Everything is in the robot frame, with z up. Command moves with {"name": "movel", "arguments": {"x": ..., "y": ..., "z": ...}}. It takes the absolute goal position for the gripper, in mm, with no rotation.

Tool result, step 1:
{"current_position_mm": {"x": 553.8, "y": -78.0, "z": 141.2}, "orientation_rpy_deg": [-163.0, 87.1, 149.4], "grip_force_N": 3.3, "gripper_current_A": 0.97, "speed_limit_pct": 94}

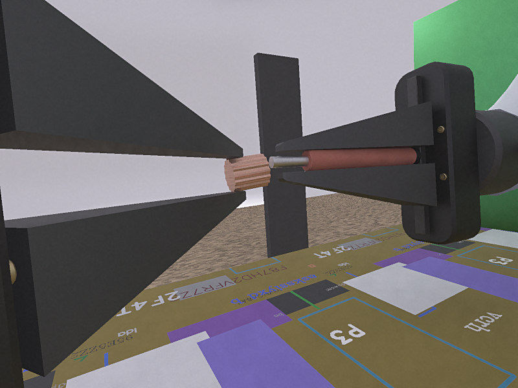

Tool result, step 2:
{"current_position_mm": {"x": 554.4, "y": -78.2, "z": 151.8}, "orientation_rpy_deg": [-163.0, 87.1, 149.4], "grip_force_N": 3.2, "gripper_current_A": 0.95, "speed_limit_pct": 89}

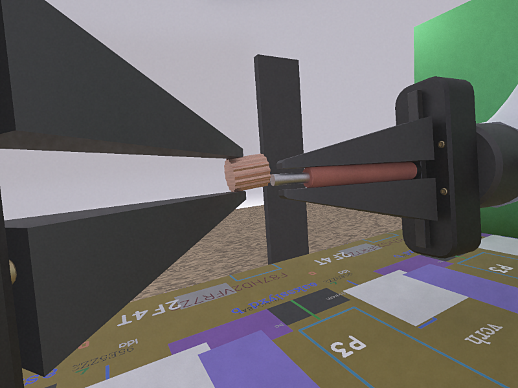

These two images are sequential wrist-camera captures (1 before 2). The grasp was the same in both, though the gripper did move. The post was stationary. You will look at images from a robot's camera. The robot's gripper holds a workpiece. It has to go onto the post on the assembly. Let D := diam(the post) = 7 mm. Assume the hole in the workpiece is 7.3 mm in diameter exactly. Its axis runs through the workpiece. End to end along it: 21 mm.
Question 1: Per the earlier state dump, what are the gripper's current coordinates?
{"x": 554.4, "y": -78.2, "z": 151.8}
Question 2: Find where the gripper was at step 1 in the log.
{"x": 553.8, "y": -78.0, "z": 141.2}
